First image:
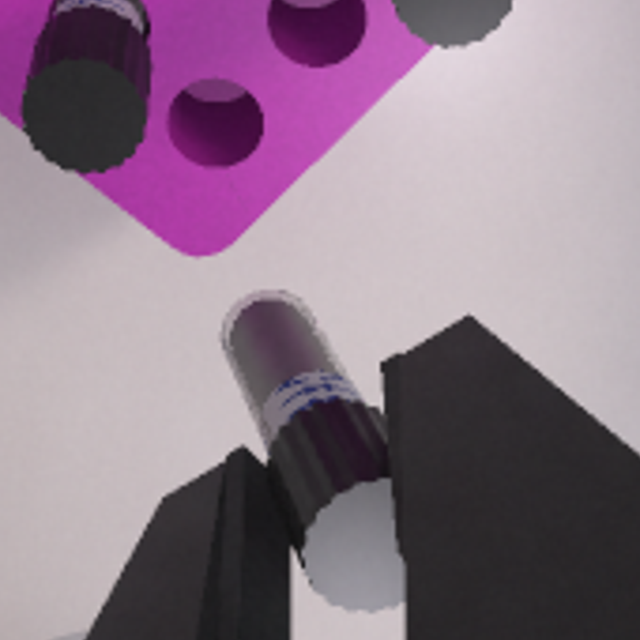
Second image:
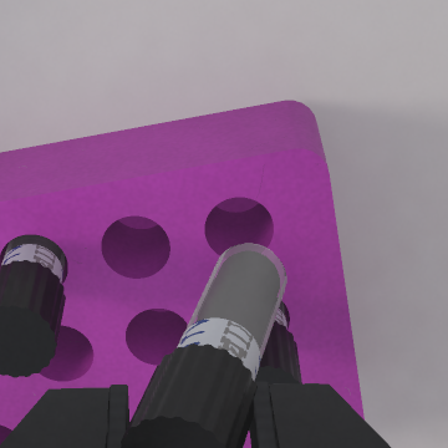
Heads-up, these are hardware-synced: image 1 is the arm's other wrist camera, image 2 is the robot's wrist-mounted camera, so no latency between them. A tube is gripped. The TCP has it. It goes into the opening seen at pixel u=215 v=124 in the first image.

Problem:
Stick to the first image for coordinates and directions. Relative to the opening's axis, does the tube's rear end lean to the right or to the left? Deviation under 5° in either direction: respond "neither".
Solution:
right
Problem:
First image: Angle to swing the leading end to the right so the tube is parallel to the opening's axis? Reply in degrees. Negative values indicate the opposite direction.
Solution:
+10
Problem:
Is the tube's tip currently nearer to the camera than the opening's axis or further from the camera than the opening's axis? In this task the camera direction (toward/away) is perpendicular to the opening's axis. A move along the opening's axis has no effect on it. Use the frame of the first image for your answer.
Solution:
further
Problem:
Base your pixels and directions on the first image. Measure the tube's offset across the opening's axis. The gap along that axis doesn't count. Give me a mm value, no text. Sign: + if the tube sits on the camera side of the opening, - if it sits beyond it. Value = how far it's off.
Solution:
-6.7
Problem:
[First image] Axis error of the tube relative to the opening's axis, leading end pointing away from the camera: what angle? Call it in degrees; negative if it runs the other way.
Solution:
+8
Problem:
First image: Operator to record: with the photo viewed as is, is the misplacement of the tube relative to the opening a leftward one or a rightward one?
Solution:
Rightward
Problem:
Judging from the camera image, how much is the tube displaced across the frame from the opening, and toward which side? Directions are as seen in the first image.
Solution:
4.2 mm toward the right
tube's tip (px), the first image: (266, 329)
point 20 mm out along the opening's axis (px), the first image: (215, 214)
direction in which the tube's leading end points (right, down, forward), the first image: [-0.28, -0.45, 0.85]
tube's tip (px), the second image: (252, 273)
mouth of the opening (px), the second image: (239, 229)
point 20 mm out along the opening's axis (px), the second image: (244, 296)
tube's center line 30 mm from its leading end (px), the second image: (195, 414)
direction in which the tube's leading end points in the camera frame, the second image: [0.18, -0.56, 0.81]
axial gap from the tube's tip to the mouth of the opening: 0.0292 m
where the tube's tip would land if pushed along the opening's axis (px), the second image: (243, 176)
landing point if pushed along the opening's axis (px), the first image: (258, 184)
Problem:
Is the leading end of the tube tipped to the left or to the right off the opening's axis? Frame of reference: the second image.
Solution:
right
